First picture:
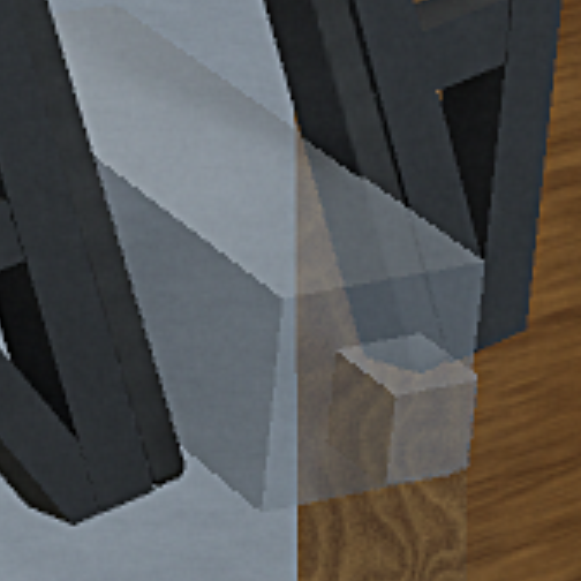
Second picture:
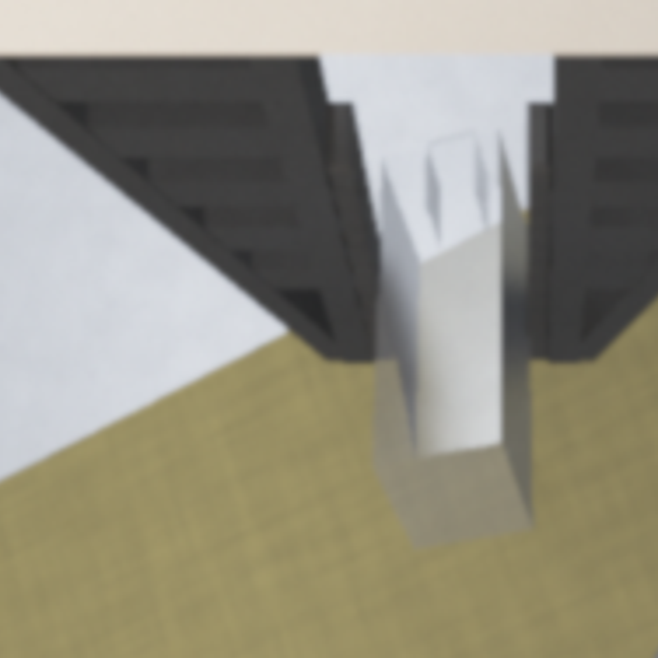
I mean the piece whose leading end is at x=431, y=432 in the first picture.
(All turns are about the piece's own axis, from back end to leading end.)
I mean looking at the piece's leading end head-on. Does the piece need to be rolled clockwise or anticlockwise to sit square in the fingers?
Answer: anticlockwise
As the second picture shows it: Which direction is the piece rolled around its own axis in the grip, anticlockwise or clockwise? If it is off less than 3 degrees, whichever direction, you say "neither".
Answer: anticlockwise
